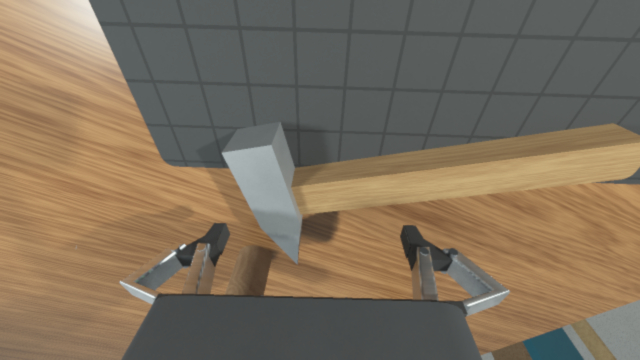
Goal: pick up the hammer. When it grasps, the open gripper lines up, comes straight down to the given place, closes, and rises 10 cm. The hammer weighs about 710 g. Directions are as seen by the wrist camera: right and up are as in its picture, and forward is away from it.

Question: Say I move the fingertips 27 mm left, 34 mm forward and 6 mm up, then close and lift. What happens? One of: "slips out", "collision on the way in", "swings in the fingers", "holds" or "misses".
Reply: holds

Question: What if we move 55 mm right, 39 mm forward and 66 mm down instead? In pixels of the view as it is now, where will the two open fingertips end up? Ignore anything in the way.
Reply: [315, 300] and [454, 304]

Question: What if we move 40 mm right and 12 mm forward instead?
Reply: [293, 224] and [455, 227]

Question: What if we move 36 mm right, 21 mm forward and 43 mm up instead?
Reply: [289, 163] and [442, 163]

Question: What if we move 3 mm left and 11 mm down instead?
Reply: [223, 245] and [396, 248]
